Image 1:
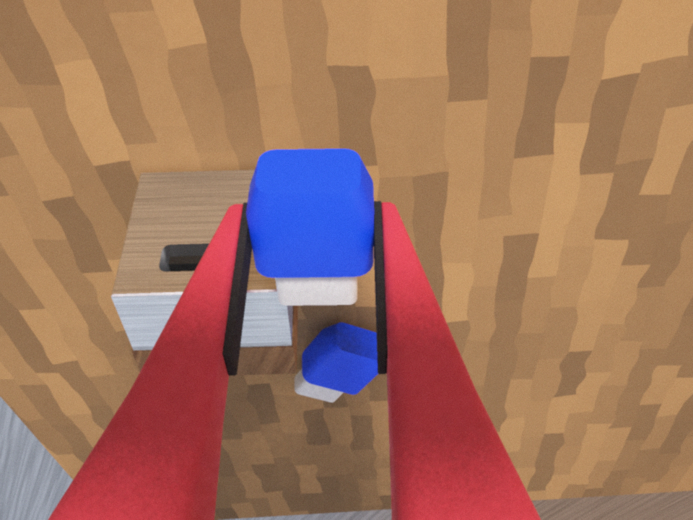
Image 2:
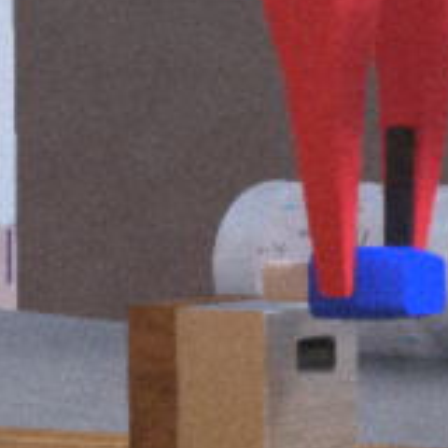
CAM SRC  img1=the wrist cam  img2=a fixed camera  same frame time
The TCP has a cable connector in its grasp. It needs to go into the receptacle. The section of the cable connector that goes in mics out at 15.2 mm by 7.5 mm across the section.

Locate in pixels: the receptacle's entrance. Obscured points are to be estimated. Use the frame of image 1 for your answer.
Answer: (196, 257)
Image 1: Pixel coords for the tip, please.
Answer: (318, 290)
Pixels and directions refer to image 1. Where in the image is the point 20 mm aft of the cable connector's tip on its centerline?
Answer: (312, 217)
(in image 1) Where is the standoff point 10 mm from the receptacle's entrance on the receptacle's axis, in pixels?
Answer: (188, 224)
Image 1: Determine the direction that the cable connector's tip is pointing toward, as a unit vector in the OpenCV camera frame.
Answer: [0.02, 0.66, 0.75]
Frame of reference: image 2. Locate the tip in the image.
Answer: (281, 280)
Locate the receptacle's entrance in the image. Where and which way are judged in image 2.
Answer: (316, 356)
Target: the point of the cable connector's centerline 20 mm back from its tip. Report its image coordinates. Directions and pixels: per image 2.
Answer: (374, 283)
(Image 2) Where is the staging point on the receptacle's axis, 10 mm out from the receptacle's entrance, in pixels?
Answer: (360, 358)
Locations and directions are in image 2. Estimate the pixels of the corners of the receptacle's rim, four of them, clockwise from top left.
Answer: (296, 338), (335, 333), (335, 373), (296, 379)
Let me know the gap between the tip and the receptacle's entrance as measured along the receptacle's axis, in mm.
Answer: 8
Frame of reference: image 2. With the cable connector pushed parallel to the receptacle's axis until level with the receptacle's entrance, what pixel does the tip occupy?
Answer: (245, 279)
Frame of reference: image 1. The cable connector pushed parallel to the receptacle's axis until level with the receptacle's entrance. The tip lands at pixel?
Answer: (319, 314)
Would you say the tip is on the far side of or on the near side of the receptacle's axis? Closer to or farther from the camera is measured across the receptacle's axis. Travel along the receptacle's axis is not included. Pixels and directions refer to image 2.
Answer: near side
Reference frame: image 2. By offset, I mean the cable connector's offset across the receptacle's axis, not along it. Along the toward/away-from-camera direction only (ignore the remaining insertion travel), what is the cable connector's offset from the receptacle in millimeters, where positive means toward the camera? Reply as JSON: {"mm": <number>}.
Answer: {"mm": 28}
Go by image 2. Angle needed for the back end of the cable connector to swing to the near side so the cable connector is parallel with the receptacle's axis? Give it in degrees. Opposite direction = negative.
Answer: 0.5
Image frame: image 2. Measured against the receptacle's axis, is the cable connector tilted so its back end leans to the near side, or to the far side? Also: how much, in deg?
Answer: 0.5° to the far side
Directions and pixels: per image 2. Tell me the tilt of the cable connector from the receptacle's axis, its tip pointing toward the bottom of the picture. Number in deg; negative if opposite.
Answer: 0.0
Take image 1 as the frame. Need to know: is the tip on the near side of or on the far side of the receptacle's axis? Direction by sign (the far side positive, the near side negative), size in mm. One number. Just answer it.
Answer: -21
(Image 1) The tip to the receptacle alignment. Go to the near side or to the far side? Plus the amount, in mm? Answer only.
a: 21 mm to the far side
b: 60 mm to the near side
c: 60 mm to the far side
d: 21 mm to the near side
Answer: a
